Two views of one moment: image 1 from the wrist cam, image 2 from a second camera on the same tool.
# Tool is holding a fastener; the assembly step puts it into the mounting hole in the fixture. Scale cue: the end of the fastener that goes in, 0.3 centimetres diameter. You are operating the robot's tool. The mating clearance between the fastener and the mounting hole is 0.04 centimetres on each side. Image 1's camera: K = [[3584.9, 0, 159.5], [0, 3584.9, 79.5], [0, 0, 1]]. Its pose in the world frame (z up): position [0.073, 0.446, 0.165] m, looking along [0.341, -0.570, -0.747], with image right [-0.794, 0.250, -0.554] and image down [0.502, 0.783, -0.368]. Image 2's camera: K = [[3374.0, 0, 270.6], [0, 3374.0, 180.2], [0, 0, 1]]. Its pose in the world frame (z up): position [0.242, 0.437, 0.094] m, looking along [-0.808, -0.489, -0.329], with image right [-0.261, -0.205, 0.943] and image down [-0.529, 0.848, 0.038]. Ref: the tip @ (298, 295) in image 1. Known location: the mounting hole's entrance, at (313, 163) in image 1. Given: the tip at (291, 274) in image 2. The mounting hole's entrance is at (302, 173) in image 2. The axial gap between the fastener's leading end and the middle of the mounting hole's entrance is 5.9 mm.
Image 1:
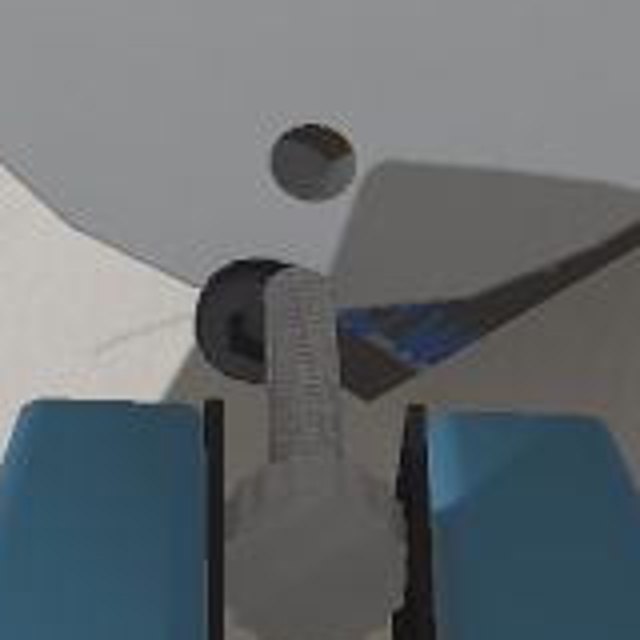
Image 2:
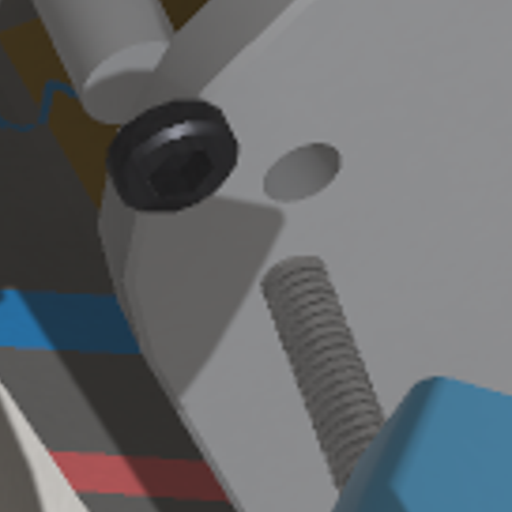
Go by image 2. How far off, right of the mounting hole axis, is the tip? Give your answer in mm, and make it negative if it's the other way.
-2.4
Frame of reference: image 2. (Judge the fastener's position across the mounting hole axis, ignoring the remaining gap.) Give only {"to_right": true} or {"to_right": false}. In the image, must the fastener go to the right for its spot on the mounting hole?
{"to_right": true}
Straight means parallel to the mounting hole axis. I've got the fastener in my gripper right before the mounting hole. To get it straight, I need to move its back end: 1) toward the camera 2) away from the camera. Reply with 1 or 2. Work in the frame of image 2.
1
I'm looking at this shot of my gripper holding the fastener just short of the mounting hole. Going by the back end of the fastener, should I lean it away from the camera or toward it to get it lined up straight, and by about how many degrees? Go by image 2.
Toward the camera, 3.5°
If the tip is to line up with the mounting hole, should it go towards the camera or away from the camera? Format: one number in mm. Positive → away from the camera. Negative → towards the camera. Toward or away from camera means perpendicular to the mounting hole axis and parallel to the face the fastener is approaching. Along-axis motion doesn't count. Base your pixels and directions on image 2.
2.0
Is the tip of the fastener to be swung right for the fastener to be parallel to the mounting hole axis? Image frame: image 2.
No
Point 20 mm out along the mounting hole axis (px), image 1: (275, 404)
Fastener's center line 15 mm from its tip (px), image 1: (309, 501)
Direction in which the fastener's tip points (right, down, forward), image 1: [0.01, -0.47, 0.88]
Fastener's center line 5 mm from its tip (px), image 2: (328, 370)
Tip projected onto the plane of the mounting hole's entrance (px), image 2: (241, 174)
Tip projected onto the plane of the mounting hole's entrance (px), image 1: (308, 227)
